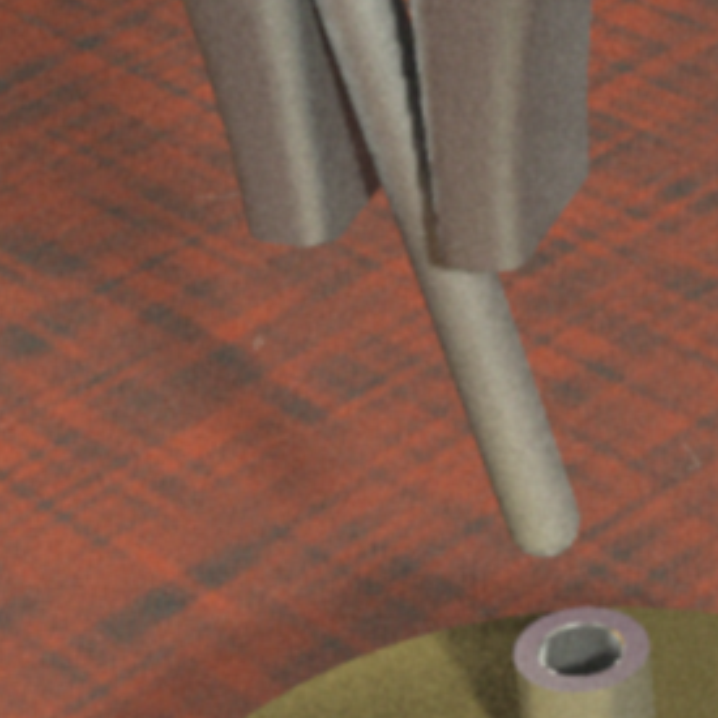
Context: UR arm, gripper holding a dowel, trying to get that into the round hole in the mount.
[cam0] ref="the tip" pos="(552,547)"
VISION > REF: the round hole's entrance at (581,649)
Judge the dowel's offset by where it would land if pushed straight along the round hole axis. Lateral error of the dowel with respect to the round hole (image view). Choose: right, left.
Left
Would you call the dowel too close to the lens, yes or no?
No
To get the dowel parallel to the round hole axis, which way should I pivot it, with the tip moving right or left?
left
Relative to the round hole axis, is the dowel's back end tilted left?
yes
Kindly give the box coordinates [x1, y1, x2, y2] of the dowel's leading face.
[536, 537, 568, 558]
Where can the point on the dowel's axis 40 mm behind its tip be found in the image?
(402,121)
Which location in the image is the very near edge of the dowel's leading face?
(553,557)
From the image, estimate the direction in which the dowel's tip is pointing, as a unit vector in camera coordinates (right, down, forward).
[0.30, 0.71, 0.64]
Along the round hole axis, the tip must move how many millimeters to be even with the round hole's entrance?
9 mm
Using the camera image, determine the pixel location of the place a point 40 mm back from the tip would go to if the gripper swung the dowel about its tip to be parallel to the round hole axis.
(504,99)
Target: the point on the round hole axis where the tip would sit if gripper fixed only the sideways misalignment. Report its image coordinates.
(572,560)
